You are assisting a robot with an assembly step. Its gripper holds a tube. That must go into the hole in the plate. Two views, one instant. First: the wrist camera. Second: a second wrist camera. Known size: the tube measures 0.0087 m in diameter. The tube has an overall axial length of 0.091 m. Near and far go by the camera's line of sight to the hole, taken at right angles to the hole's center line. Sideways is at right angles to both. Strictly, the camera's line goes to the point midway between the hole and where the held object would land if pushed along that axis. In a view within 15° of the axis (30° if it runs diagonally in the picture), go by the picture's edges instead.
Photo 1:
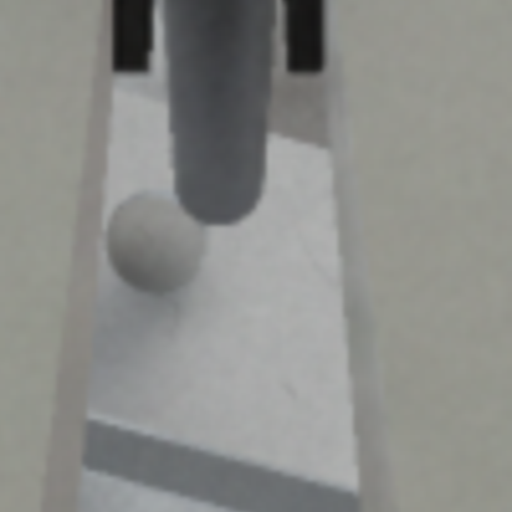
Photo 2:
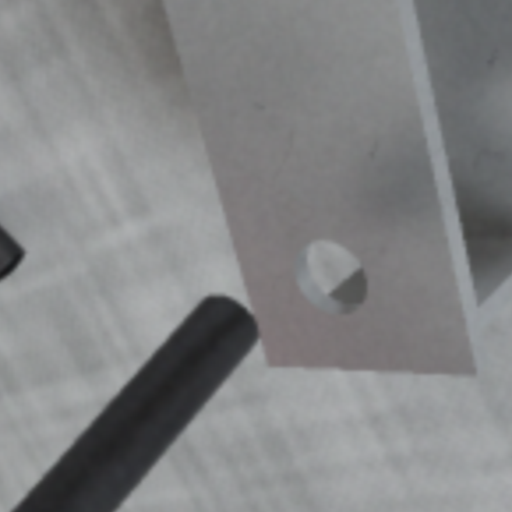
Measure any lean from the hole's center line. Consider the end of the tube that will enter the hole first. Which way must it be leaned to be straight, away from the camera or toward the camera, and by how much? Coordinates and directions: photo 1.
Toward the camera, 3°
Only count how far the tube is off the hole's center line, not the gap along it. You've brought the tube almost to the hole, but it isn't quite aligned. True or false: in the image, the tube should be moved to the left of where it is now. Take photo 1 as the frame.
True
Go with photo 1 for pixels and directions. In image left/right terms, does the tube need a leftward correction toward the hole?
Yes
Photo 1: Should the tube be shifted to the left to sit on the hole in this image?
Yes
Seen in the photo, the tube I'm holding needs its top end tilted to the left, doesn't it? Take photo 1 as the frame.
No
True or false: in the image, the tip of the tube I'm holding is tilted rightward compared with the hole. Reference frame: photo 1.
True
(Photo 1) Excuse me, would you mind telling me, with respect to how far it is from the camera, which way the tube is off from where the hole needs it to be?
Too far from the camera
